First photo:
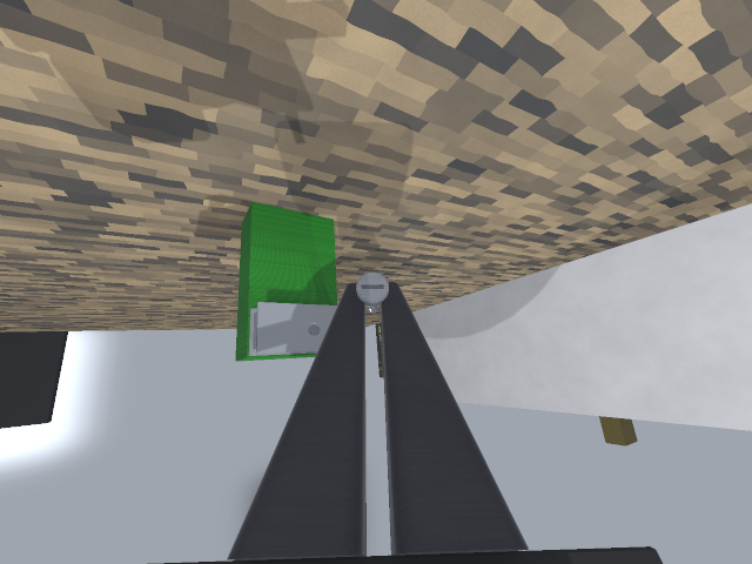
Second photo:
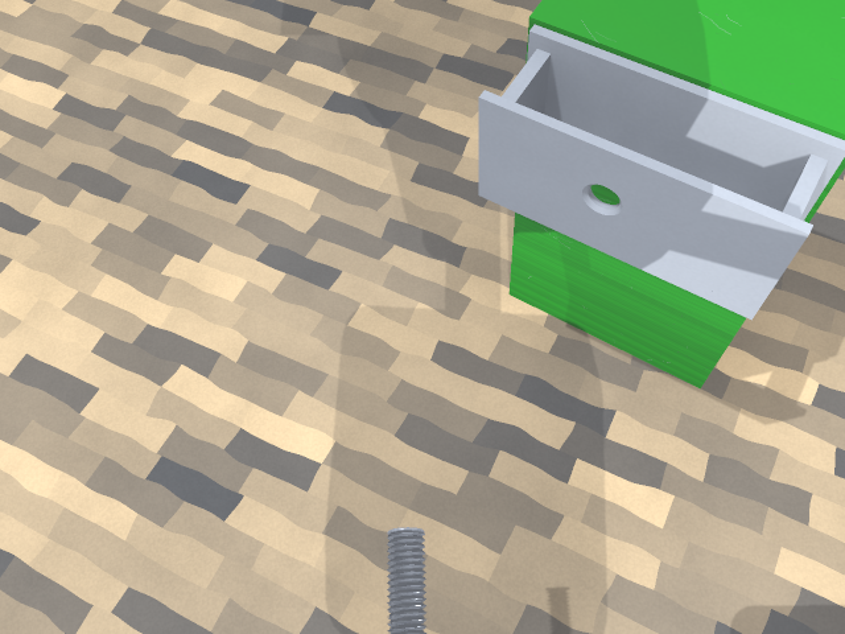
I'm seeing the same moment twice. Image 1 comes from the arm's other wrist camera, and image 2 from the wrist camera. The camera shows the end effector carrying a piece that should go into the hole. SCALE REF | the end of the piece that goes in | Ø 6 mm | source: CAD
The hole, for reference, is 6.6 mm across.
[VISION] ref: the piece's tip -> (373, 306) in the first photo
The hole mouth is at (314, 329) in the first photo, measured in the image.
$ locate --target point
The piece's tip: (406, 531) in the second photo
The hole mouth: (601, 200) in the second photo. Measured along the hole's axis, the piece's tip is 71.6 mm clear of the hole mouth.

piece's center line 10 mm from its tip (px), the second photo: (406, 599)
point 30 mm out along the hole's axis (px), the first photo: (334, 321)
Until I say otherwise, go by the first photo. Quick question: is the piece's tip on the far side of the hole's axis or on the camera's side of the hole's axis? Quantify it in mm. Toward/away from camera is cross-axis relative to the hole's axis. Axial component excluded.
1.1 mm to the camera's side
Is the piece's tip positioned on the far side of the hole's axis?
no
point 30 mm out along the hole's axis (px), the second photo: (526, 321)
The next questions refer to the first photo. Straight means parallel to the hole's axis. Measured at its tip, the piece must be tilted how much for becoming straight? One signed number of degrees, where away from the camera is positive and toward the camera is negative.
-31°
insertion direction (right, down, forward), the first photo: [-0.55, 0.26, 0.79]
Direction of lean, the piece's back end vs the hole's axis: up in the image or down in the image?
up
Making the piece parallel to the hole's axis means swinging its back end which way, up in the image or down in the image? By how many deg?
11° down
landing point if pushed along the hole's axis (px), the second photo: (607, 203)
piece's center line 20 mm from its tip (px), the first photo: (372, 296)
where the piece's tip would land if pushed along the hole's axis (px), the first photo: (312, 328)
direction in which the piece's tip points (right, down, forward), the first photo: [0.00, 0.28, 0.96]
